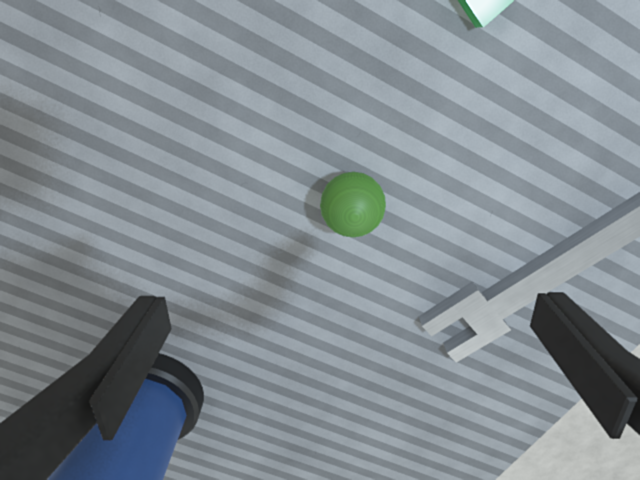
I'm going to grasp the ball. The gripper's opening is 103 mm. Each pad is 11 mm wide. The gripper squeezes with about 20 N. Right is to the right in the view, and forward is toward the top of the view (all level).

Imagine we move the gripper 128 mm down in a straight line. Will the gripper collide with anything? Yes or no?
No
